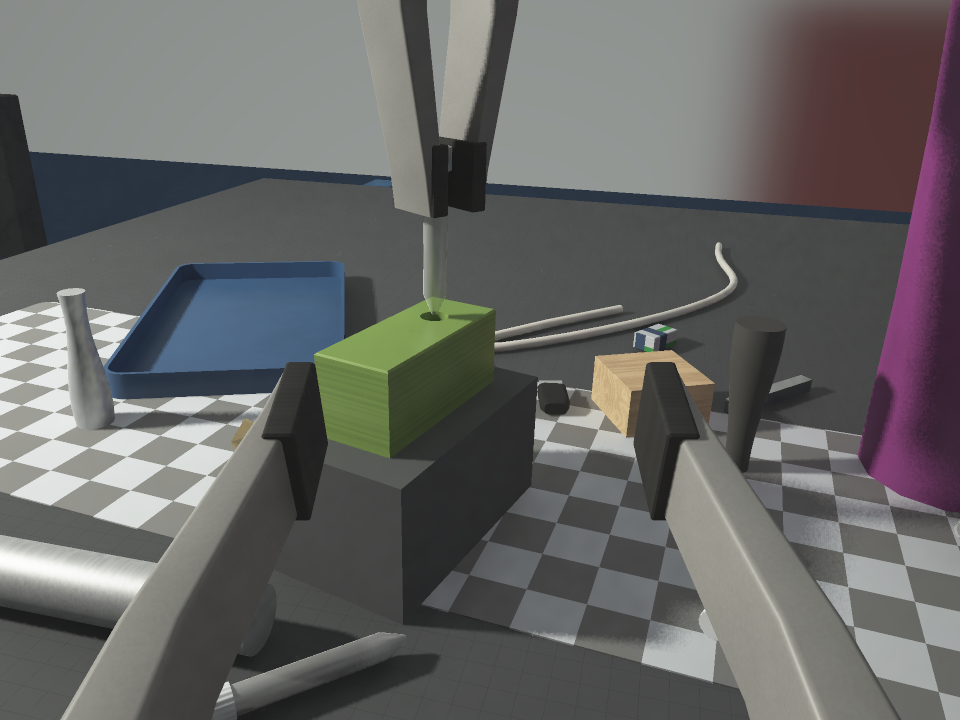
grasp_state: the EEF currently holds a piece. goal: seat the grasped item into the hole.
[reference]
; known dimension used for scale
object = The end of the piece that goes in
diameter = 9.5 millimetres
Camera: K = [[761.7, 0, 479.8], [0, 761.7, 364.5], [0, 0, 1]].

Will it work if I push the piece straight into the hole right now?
Yes. It's lined up and straight, so slide it straight in.
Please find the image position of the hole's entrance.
(434, 316)
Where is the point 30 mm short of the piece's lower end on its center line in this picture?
(435, 243)
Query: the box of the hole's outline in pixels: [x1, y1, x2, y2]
[420, 311, 448, 321]
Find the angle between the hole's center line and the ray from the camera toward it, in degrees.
71 degrees
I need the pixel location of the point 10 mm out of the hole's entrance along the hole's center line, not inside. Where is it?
(434, 293)
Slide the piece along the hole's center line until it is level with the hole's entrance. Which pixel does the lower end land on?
(434, 316)
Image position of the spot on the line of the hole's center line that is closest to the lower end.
(434, 313)
